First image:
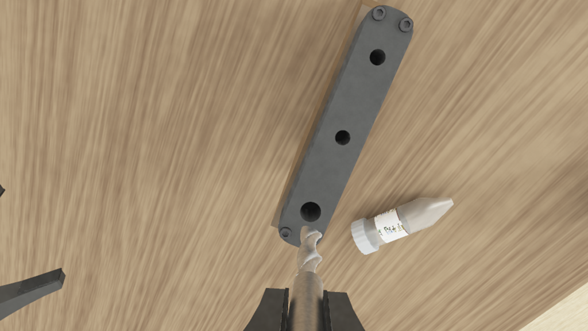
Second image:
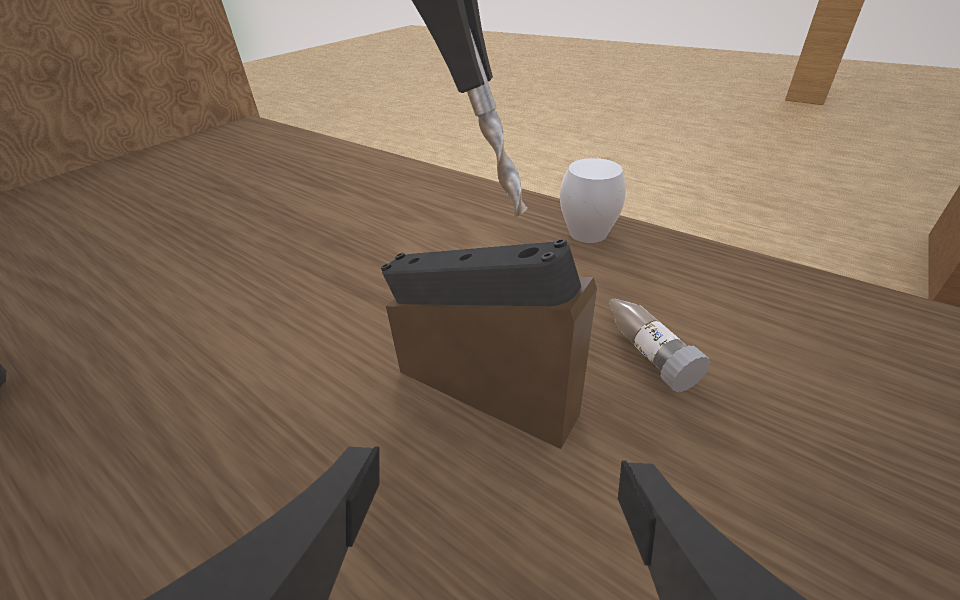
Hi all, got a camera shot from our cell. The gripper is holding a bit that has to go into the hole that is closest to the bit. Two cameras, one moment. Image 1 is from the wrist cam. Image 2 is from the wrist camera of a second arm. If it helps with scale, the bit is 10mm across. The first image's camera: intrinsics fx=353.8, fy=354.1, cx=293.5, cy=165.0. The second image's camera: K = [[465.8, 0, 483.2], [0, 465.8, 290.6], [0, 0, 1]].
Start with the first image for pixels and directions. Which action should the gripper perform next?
Tilt the bit's back end 2° right, pivoting on its leading end. Shift the bit 3.1 mm towards the camera. Then slide it straight in.
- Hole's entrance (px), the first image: x=310, y=211
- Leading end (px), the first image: x=311, y=232
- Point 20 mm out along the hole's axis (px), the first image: x=311, y=224
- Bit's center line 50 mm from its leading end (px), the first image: x=307, y=286
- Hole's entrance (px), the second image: x=528, y=252
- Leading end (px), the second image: x=520, y=212
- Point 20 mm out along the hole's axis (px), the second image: x=516, y=216
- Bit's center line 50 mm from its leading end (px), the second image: x=485, y=109
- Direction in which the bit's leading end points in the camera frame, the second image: [0.35, 0.82, 0.45]
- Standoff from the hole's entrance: 21.6 mm
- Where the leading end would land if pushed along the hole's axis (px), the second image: x=534, y=251
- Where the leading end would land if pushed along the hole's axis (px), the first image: x=310, y=217

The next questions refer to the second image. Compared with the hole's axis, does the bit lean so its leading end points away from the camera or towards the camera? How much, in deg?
Away, 2°

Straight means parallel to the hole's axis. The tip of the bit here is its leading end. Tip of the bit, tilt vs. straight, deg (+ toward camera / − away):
-2°
